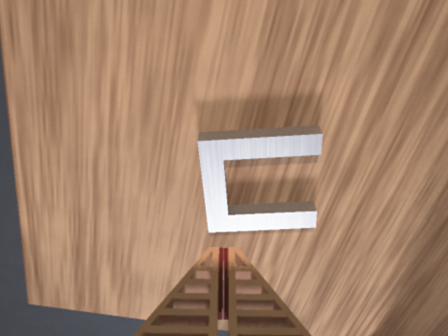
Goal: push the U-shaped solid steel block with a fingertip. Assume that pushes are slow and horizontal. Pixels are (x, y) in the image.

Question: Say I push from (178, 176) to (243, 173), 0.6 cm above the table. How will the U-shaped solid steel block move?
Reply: It slides, and turns clockwise by about 10° (seen from above).
